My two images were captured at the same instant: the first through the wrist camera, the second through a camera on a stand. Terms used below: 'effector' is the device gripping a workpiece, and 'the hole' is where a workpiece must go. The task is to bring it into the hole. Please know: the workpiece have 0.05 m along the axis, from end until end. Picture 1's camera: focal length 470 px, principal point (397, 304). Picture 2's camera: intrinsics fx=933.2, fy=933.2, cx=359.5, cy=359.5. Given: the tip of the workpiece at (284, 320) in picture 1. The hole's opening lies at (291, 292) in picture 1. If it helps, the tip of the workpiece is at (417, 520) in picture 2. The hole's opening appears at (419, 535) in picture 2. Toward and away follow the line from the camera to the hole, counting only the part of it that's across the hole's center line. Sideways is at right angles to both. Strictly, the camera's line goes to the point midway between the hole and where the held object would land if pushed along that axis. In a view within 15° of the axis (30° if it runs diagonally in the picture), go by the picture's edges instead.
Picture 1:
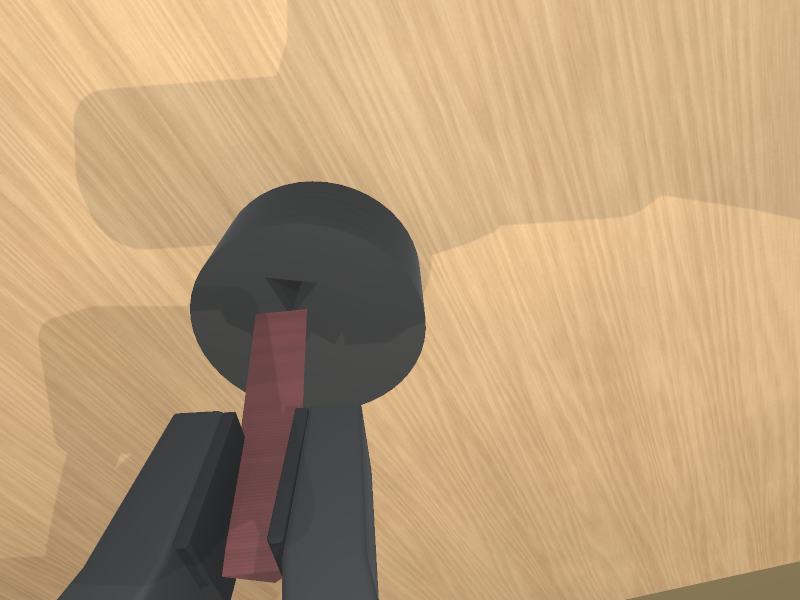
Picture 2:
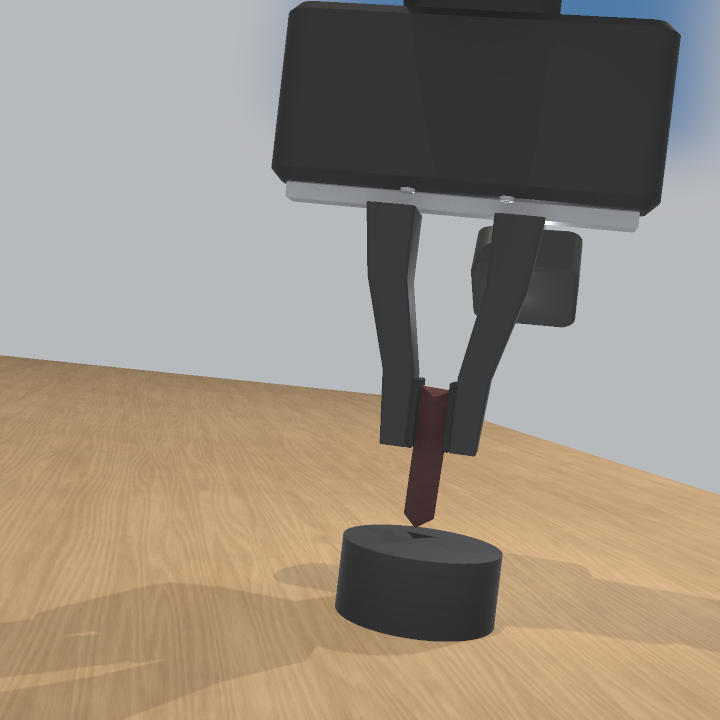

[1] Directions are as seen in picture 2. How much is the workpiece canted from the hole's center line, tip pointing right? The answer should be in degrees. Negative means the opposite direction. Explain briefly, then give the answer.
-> Tip at (417, 520)
50 mm back along its center line: (436, 391)
If it were straight, that would be at (433, 383)
The difference has a component of 3.6 px right
At about 2.84 px/mm, that's 3.6 / 2.84 = 1.3 mm
Its back end leans asin(1.3 / 50) = 1° that way, so its tip points left
So: -1
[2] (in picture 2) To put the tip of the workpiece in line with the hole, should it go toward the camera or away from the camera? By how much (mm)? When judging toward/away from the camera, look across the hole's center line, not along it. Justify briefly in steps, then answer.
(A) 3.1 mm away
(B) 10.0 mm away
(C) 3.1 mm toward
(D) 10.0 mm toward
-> Picture 2: tip at (417, 520), hole at (419, 535)
Picture 1: tip at (284, 320), hole at (291, 292)
Let g be the gap along the axis, d the offset away from picture 2's camera, and s the offset to the right in picture 2
s ≈ -1.3 mm
In picture 2 it looks 5.5 mm out along the axis: 0.98 g + 0.2 d = 5.5
In picture 1 it looks 6.3 mm out along the axis: 0.57 g - 0.71 d - 0.41 s = 6.3
Solving: g = 6.2 mm, d = -3.1 mm
So: A
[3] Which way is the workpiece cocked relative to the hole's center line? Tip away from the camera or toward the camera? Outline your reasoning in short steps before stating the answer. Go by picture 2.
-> If it were straight, the workpiece would be seen about 80° from end-on
It's seen about 62° from end-on
Its back end leans 80 - 62 = 18° toward the camera, so its tip points away from the camera
So: away
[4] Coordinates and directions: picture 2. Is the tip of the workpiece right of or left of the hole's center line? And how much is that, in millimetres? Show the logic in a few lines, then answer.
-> Tip at (417, 520), hole at (419, 535)
Gap along the axis ≈ 6.2 mm
Pushed straight in, it lands at (415, 537)
Its miss has a component of 3.5 px left
Scale that way ≈ 2.76 px/mm
Offset = 3.5 / 2.76 = 1.3 mm
So: left, 1.3 mm
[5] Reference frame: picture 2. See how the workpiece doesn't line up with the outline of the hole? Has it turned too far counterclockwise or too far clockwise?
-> counterclockwise
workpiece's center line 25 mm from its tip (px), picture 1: (276, 425)
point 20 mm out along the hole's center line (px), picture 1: (273, 348)
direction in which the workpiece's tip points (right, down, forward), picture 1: [-0.09, -0.78, 0.62]
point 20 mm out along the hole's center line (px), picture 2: (425, 481)
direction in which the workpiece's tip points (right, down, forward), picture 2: [-0.11, 0.94, 0.32]
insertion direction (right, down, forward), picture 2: [-0.12, 0.99, 0.02]
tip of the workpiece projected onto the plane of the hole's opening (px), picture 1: (289, 304)
